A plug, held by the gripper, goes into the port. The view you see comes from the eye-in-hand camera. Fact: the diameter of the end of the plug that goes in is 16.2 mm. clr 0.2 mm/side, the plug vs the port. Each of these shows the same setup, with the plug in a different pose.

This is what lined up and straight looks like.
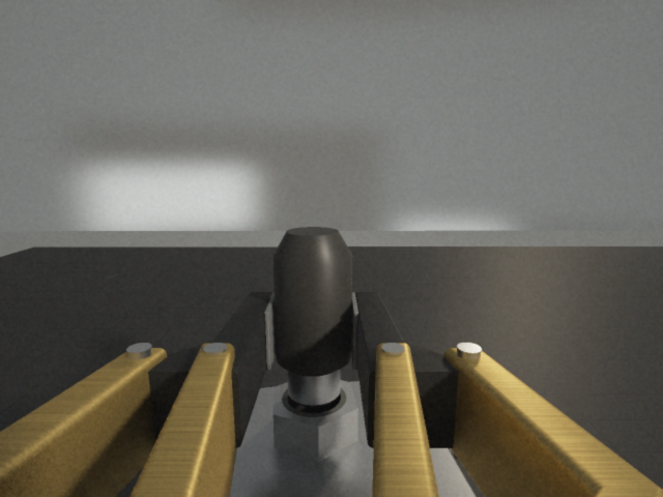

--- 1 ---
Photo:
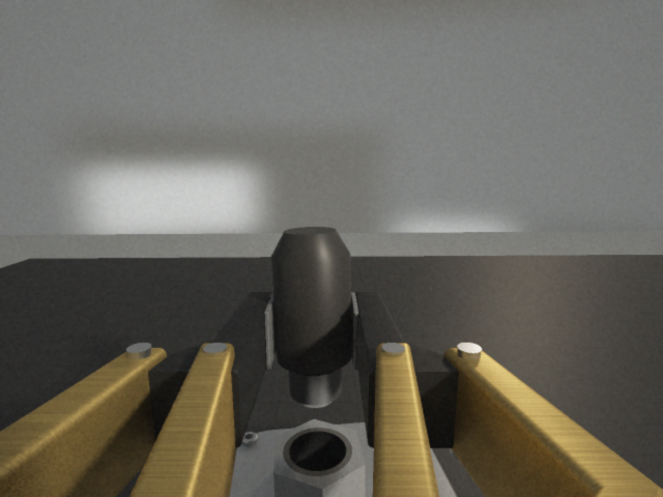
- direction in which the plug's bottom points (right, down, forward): [0.03, 0.98, 0.20]

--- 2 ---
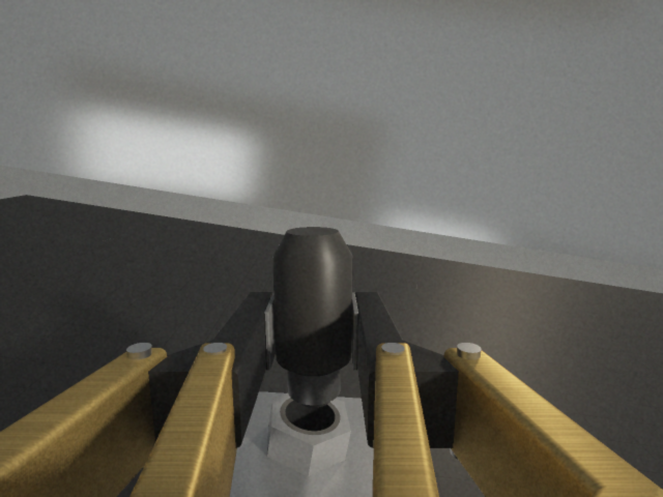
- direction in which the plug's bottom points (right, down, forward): [0.00, 0.98, 0.21]
